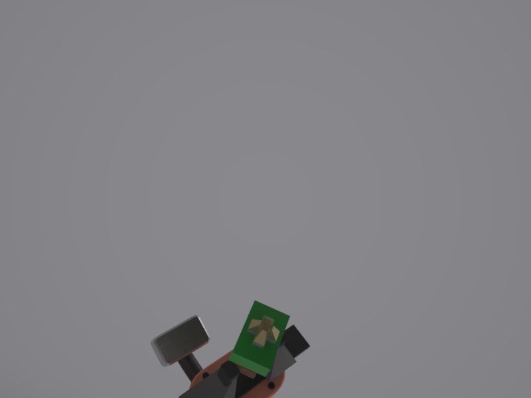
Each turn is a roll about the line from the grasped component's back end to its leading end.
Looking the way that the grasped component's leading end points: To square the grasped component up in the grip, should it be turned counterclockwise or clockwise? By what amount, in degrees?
counterclockwise, 32°

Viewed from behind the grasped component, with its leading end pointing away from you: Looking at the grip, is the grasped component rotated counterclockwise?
no

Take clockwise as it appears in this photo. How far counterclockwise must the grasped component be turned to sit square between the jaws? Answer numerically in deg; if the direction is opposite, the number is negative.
-32

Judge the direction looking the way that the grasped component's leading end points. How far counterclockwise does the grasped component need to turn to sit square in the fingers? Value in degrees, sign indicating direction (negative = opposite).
32
